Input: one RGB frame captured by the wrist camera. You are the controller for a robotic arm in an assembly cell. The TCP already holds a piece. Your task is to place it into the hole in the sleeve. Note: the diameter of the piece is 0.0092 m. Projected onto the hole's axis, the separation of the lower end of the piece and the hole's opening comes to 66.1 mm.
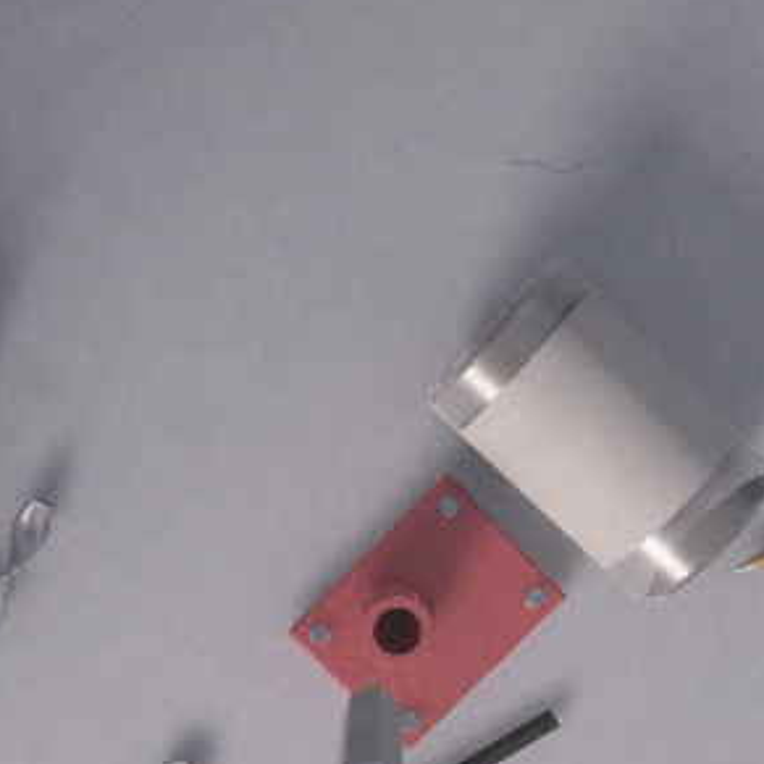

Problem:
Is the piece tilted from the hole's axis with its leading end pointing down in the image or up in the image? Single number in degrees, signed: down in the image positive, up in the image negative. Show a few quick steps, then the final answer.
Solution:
Leading end at [372, 680]
30 mm back along its center line: [370, 746]
If it were straight, that would be at [378, 713]
The difference has a component of 32.6 px down in the image
At about 6.97 px/mm, that's 32.6 / 6.97 = 4.7 mm
Its rear end leans asin(4.7 / 30) = 9° that way, so its leading end points up in the image
Answer: -9
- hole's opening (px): [397, 631]
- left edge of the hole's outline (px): [373, 631]
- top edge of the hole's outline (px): [397, 607]
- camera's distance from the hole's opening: 28.4 cm
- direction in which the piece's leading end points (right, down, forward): [-0.02, -0.33, 0.94]
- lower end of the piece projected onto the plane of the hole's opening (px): [365, 631]
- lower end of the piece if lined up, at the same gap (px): [415, 680]
